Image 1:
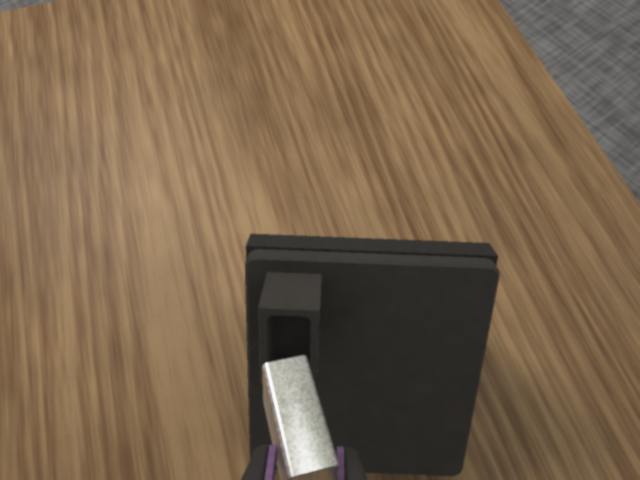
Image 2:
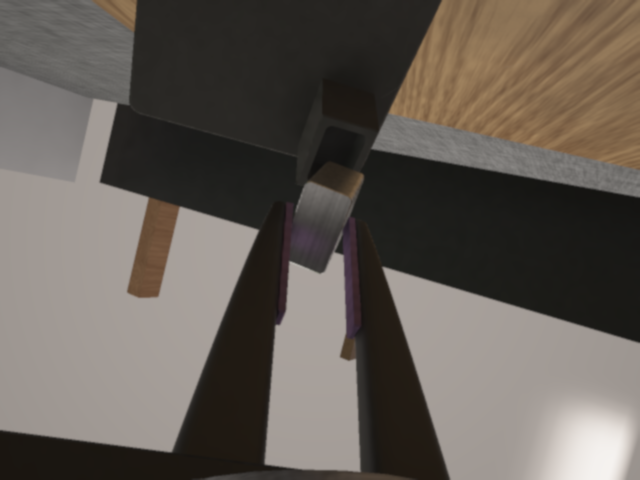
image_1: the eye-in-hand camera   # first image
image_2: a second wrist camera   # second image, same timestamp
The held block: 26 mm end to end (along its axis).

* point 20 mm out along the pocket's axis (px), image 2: [336, 205]
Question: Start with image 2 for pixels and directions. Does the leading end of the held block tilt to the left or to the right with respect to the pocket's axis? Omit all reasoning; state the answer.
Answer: right
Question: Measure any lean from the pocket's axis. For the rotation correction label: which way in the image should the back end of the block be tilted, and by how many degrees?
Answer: Right, 8.8°
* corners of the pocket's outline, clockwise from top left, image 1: [267, 314], [311, 316], [309, 378], [267, 376]
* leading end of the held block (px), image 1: [284, 379]
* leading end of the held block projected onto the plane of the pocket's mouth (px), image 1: [289, 341]
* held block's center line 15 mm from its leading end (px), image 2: [324, 215]
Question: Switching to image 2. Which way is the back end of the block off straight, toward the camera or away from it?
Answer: Toward the camera, by 26.8°.
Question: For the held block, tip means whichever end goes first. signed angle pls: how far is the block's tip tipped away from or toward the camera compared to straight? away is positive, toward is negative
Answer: +26.8°
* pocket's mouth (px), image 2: [335, 159]
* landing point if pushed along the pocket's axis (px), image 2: [333, 164]
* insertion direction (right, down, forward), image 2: [0.01, -0.70, 0.71]
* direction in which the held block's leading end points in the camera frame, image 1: [-0.27, -0.69, 0.67]
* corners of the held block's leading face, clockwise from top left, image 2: [327, 159], [365, 174], [340, 240], [303, 225]
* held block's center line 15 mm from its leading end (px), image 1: [299, 438]
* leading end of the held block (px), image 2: [333, 200]
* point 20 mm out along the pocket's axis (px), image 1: [282, 397]
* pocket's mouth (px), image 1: [288, 347]
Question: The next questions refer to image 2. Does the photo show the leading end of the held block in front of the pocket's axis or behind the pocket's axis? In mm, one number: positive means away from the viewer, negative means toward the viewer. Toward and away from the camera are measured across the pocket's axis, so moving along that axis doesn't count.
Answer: +1.7
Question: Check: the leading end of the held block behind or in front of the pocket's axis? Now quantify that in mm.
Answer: 1.7 mm behind
